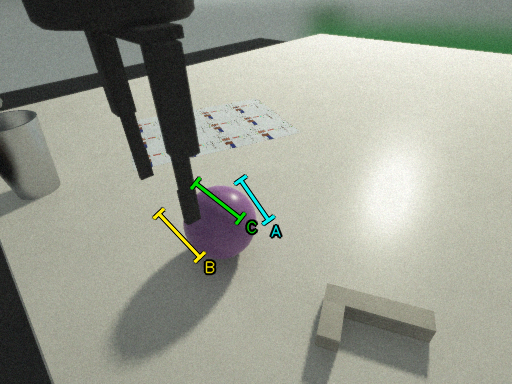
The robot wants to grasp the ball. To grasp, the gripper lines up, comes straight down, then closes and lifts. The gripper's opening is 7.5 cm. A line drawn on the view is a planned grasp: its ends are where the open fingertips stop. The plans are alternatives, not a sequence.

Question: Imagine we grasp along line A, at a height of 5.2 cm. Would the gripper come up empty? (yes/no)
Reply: yes

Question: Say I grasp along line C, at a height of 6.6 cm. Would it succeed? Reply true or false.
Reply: false
